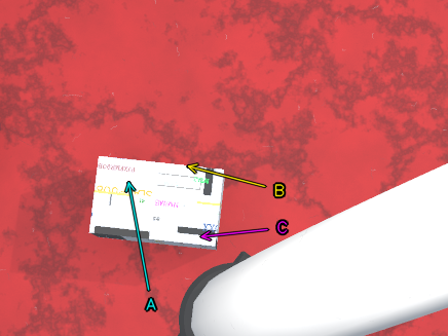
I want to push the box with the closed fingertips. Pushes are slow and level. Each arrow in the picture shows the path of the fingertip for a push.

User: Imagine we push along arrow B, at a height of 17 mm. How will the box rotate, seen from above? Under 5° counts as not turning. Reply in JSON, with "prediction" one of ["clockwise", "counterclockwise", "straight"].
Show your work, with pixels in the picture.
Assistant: The push goes from (265, 186) to (188, 166).
In the picture, it goes mostly left.
The center of mass is at (159, 204).
The push's line passes above the center of mass.
Pushing left, above the center of mass, turns it counterclockwise.
Answer: {"prediction": "counterclockwise"}
